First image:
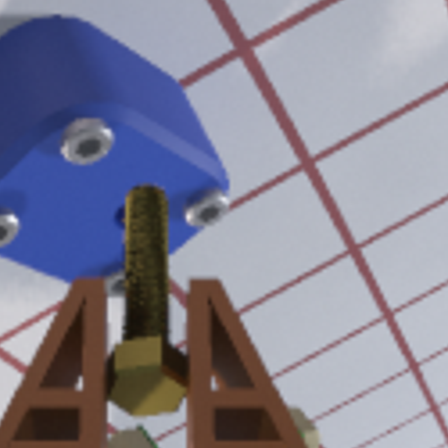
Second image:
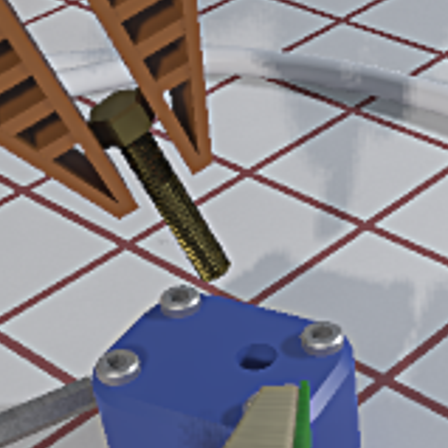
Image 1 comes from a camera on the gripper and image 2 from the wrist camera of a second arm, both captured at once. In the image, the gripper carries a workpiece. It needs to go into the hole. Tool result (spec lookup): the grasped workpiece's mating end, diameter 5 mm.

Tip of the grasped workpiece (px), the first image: (146, 198)
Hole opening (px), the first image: (135, 214)
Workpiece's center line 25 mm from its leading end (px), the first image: (146, 368)
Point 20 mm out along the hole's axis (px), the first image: (189, 338)
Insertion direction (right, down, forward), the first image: [-0.32, -0.81, 0.49]
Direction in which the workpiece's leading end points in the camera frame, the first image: [0.00, -0.78, 0.62]
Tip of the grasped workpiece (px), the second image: (216, 271)
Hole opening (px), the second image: (256, 356)
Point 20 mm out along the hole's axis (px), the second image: (238, 236)
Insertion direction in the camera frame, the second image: [0.05, 0.75, 0.66]
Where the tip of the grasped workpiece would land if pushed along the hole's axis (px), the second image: (222, 313)
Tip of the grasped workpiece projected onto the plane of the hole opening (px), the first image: (126, 153)

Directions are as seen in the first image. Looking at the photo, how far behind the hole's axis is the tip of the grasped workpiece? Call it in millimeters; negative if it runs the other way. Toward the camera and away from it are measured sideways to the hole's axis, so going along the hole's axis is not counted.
-11.6

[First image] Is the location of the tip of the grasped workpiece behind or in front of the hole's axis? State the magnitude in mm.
In front, 11.6 mm

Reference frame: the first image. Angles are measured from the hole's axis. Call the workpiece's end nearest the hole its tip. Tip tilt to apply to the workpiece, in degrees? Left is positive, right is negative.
+16°

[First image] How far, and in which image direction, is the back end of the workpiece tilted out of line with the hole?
16° to the left

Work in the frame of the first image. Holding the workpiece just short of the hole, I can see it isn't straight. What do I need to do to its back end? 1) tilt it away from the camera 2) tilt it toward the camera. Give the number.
1

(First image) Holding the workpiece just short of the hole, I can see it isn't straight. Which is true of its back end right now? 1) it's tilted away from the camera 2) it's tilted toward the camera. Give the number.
2

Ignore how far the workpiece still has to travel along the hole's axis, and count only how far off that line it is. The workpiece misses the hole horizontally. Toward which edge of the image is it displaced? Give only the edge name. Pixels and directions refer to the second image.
left
